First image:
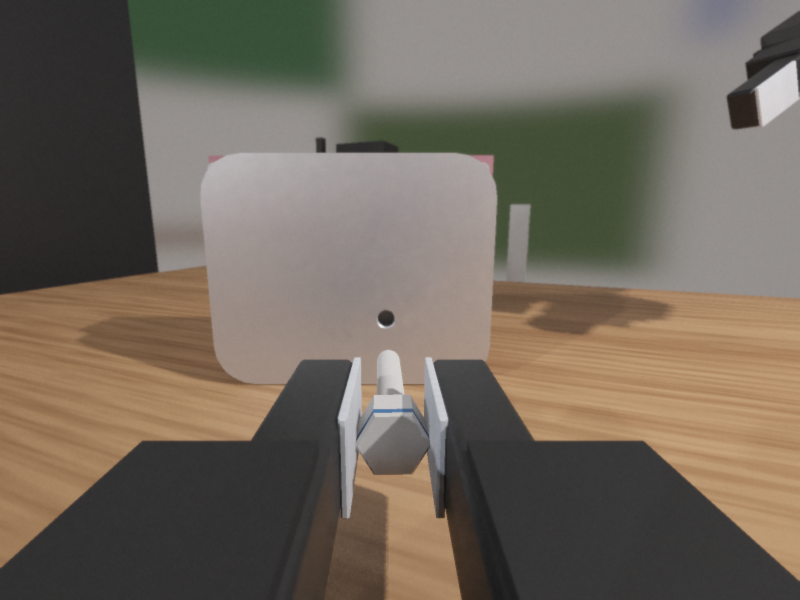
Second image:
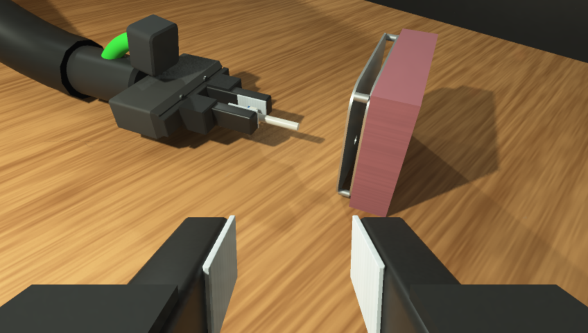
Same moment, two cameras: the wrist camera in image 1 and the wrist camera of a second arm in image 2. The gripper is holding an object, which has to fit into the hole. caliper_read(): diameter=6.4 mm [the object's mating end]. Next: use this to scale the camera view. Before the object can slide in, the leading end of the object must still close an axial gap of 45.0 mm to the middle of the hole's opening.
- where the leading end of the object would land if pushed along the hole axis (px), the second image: (353, 141)
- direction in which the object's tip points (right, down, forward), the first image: [-0.03, -0.18, 0.98]
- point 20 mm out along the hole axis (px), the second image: (328, 133)
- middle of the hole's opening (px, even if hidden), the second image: (353, 139)
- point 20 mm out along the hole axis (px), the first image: (385, 333)

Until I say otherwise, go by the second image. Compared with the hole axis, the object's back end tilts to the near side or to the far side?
near side

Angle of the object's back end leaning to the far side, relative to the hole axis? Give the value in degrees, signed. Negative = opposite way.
-2

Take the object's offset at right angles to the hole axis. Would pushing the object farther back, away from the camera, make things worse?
No

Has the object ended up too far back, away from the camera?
No
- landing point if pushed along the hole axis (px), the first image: (389, 320)
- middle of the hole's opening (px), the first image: (386, 319)
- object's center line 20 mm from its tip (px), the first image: (390, 388)
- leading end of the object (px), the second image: (298, 127)
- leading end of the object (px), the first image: (388, 360)
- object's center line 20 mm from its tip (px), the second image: (275, 121)

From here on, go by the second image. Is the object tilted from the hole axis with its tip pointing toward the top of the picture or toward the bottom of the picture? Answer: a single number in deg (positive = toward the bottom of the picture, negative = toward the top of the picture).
0

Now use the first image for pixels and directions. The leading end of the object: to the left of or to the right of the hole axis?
right
